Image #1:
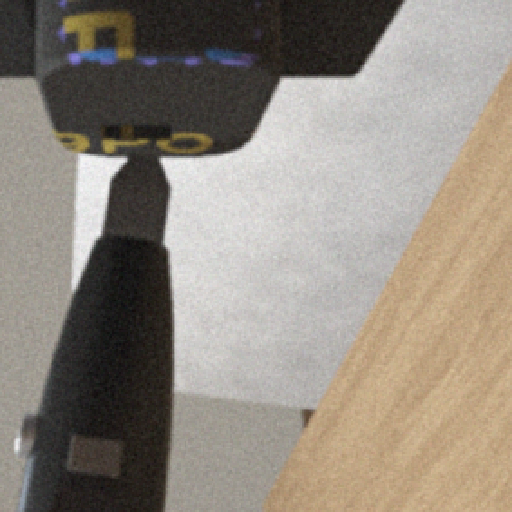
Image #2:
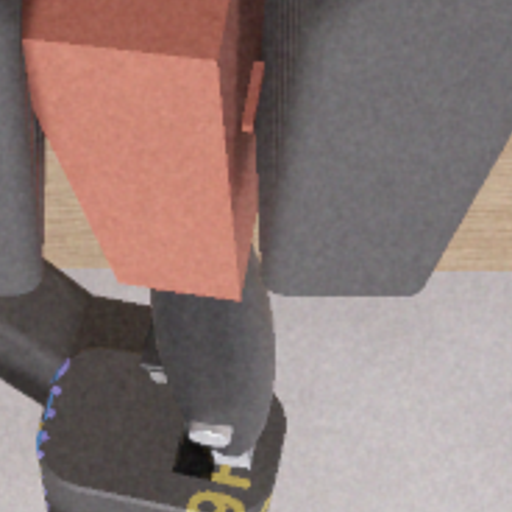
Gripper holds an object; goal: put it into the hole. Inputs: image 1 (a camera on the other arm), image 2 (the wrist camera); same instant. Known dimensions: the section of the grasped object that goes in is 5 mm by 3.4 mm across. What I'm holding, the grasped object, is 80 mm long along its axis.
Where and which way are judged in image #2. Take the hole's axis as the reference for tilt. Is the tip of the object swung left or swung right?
It's swung right.

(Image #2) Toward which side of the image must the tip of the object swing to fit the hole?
Left

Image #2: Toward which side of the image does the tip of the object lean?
Right

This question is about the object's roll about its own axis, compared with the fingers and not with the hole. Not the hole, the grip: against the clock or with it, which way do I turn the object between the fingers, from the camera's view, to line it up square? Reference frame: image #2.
against

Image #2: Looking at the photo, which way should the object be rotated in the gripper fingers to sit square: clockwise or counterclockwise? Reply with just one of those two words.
counterclockwise

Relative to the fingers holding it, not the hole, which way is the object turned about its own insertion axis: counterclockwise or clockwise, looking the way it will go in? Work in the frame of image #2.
Clockwise

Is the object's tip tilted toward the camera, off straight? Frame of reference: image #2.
No.

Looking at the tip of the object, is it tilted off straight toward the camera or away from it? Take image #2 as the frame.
Away

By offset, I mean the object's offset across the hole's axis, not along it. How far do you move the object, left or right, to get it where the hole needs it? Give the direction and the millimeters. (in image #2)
4.2 mm left

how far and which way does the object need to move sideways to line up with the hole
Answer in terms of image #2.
4.2 mm left
